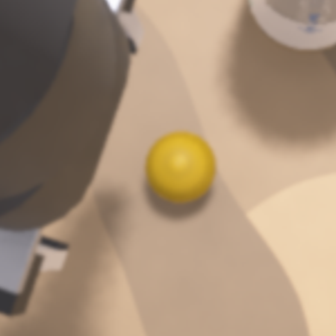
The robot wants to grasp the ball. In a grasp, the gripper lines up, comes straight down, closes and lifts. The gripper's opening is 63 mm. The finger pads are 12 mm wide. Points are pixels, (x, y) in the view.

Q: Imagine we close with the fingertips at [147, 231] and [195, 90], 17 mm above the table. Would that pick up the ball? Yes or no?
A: Yes
